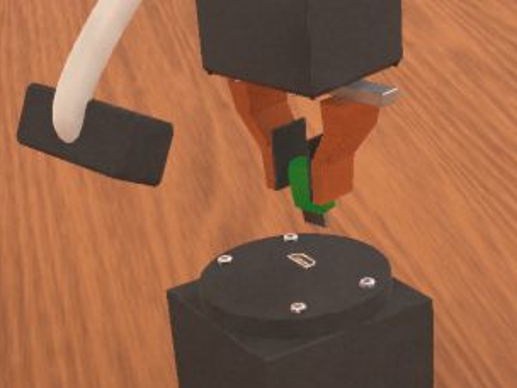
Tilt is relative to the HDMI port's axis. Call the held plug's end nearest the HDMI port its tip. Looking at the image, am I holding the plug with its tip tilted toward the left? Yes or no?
No
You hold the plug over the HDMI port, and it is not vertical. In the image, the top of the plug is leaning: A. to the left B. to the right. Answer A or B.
A
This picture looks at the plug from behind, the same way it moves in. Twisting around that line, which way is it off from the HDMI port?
Counterclockwise.
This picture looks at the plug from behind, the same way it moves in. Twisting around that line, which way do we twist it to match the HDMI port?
Clockwise.
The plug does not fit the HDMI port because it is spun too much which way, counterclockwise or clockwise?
counterclockwise
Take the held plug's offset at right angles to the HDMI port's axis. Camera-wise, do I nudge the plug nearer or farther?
nearer
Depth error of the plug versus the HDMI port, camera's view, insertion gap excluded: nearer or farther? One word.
farther
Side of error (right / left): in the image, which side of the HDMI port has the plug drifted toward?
Right
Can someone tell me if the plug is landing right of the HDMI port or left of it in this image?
It's landing right of it.
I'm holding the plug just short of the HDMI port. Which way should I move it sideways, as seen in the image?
Left.
